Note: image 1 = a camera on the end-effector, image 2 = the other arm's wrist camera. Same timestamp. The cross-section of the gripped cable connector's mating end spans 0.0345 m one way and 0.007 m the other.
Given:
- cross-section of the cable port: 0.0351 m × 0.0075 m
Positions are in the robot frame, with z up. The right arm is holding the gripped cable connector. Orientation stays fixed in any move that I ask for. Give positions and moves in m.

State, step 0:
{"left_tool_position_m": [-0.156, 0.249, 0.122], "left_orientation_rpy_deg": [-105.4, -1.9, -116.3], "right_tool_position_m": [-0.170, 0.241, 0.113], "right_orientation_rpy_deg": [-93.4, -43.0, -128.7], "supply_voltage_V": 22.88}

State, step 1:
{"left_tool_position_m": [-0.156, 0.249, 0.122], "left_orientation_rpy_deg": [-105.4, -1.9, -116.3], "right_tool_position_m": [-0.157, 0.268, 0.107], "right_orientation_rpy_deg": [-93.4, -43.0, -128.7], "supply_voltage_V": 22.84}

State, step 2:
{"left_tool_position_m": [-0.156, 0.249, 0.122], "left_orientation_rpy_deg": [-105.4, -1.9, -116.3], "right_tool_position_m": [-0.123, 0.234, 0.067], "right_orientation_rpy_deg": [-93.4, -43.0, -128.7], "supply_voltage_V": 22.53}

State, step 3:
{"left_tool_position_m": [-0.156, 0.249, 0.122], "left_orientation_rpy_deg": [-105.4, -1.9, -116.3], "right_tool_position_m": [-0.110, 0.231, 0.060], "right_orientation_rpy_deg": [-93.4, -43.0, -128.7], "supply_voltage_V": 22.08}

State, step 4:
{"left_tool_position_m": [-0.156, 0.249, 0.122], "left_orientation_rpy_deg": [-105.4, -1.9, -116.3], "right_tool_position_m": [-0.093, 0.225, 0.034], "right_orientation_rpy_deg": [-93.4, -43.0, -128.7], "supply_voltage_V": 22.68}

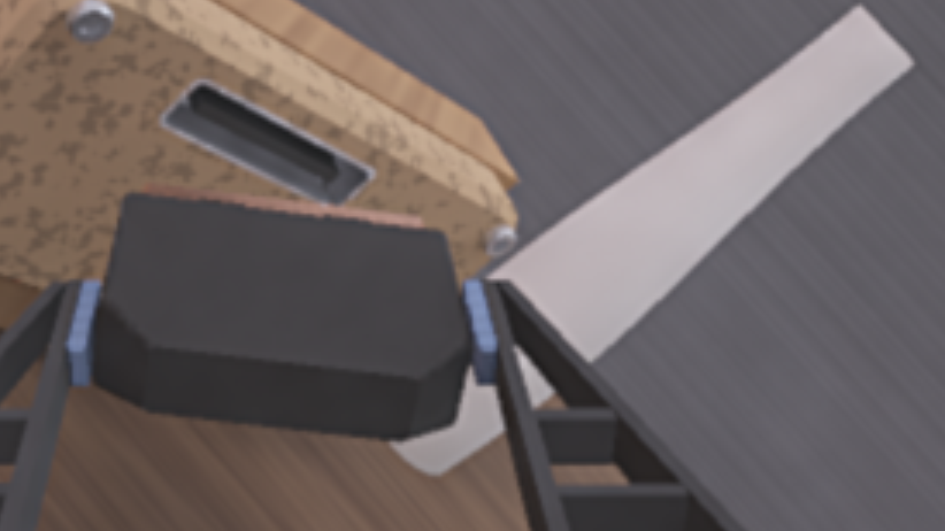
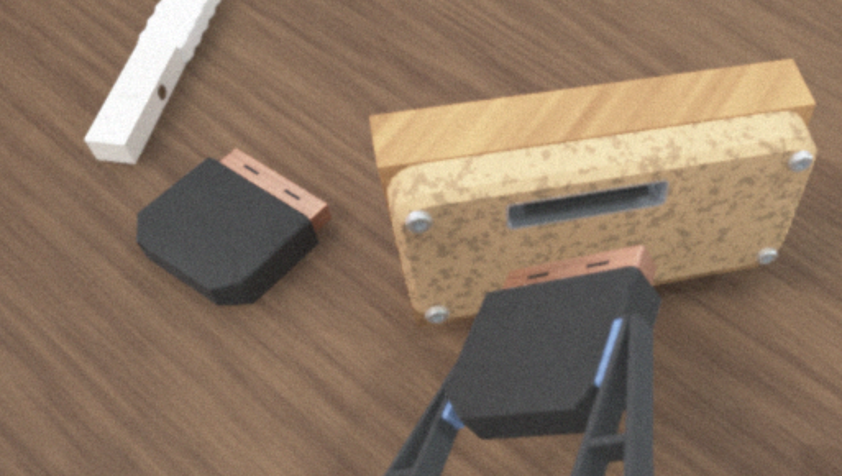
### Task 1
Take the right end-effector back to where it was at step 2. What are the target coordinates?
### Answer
[-0.123, 0.234, 0.067]

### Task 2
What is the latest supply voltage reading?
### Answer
22.68 V
